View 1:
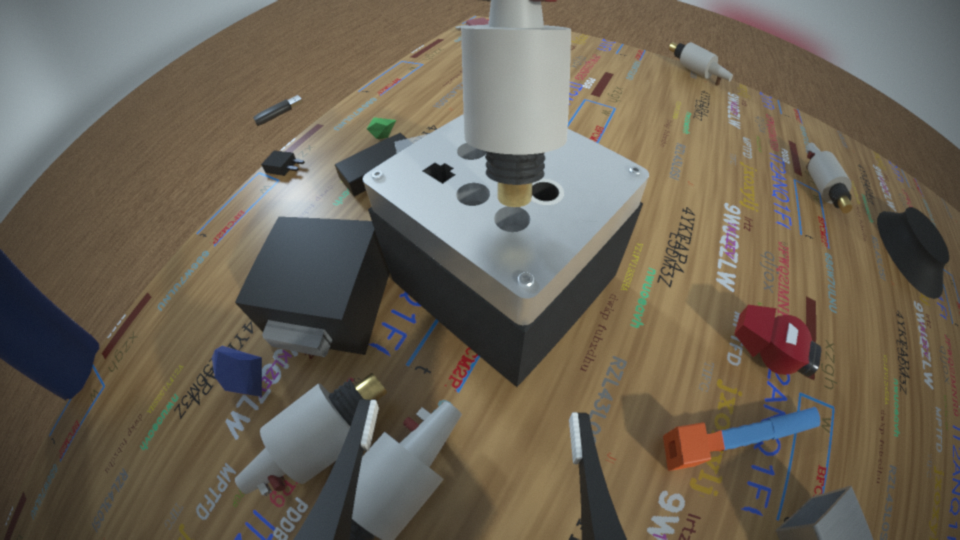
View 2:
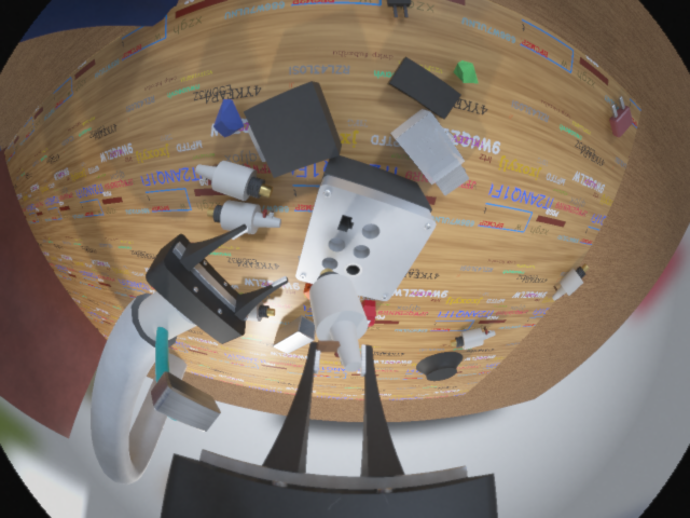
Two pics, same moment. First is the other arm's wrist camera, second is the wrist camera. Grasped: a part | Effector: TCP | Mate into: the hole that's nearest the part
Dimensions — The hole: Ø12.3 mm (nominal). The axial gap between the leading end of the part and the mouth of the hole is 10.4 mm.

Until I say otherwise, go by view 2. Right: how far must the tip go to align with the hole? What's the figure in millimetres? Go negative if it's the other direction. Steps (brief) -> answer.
Tip at (326, 274), hole at (329, 263)
Gap along the axis ≈ 10.4 mm
Pushed straight in, it lands at (328, 264)
Its miss has a component of 1.3 px left
Scale that way ≈ 1.34 px/mm
Offset = 1.3 / 1.34 = 1.0 mm
Answer: 1.0
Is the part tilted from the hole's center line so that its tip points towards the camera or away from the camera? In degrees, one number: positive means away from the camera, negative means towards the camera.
9
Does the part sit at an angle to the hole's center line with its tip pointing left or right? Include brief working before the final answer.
Tip at (326, 274)
50 mm back along its center line: (341, 325)
If it were straight, that would be at (318, 333)
The difference has a component of 21.1 px right
At about 1.77 px/mm, that's 21.1 / 1.77 = 11.9 mm
Its rear end leans asin(11.9 / 50) = 14° that way, so its tip points left
Answer: left
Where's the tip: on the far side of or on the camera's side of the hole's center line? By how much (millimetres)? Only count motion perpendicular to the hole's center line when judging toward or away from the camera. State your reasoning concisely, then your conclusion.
View 2: tip at (326, 274), hole at (329, 263)
View 1: tip at (514, 199), hole at (512, 218)
Let g be the gap along the axis, d the offset away from view 2's camera, and s the offset to the right in view 2
s ≈ -1.0 mm
In view 2 it looks 7.7 mm out along the axis: 0.65 g + 0.76 d = 7.7
In view 1 it looks 6.1 mm out along the axis: 0.69 g - 0.36 d + 0.63 s = 6.1
Solving: g = 10.4 mm, d = 1.2 mm
Answer: 1.2 mm to the far side
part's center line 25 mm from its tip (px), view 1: (515, 123)
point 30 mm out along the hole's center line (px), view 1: (514, 146)
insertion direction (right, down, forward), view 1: [0.03, 0.59, 0.81]
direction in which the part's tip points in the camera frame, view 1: [0.03, 0.79, 0.61]
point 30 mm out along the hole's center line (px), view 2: (325, 293)
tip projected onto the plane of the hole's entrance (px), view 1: (513, 221)
